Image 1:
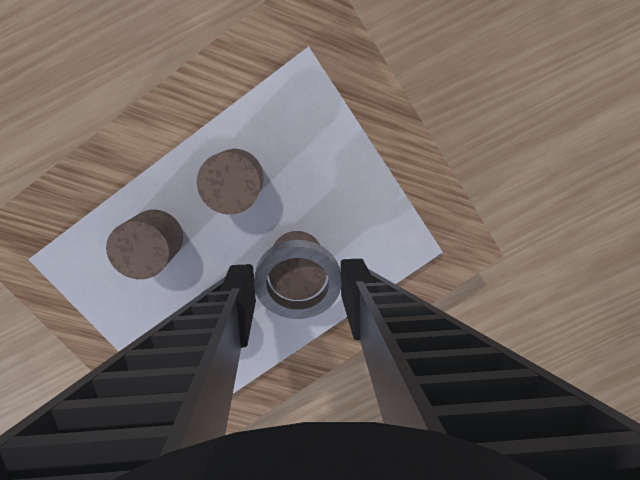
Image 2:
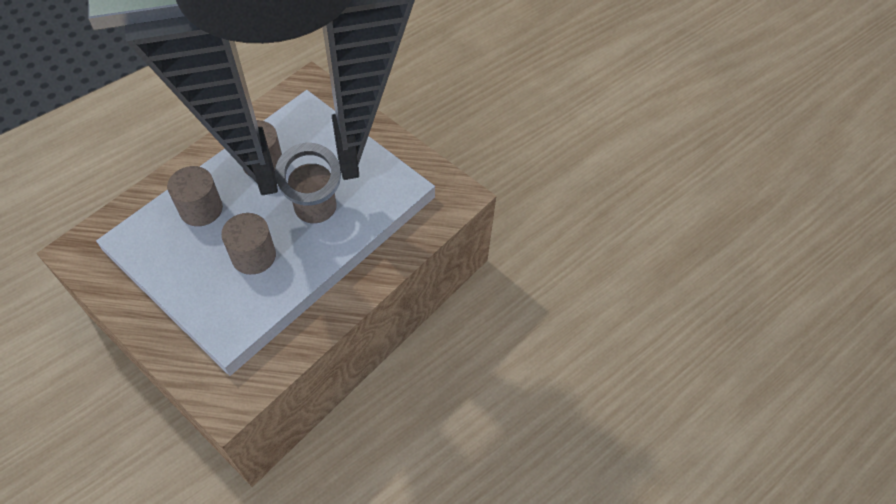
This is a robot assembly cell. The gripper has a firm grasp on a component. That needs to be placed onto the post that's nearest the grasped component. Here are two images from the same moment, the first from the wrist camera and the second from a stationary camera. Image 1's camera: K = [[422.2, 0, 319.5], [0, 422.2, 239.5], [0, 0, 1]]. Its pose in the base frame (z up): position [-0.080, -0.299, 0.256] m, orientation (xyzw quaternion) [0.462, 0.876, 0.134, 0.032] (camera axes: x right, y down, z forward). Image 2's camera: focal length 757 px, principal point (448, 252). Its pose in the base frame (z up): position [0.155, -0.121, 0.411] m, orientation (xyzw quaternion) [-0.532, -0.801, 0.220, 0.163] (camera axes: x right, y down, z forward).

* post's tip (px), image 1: (297, 273)
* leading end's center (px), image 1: (297, 276)
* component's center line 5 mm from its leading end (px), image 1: (297, 284)
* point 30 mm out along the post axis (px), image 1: (299, 305)
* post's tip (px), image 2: (310, 180)
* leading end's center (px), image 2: (309, 176)
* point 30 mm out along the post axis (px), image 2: (301, 142)
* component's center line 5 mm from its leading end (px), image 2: (307, 172)
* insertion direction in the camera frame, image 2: [-0.03, 0.52, 0.85]
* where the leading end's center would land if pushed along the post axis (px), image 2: (310, 180)
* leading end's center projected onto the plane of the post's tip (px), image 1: (297, 273)
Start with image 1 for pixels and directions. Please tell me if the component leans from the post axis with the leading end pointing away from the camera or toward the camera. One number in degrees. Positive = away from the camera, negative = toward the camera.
-14
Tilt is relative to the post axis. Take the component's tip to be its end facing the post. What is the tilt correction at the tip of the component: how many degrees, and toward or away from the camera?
14° away from the camera
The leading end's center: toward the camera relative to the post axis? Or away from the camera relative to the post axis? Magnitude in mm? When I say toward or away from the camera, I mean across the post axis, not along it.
0 mm
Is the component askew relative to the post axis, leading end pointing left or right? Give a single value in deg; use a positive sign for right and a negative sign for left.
2
